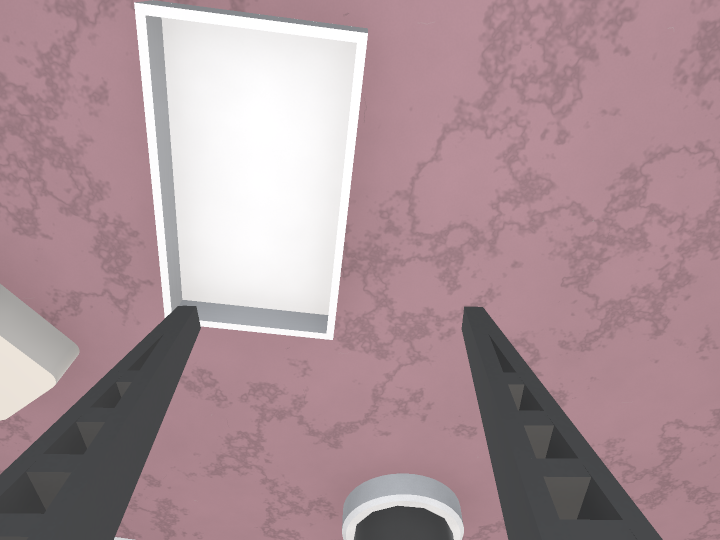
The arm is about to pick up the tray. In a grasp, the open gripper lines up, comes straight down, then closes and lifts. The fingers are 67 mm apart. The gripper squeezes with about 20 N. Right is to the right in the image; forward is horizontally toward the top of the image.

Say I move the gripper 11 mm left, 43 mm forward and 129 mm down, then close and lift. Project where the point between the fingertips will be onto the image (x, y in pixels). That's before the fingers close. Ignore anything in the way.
[321, 59]

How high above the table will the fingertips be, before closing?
8 mm

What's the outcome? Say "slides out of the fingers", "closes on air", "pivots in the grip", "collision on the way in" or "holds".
holds
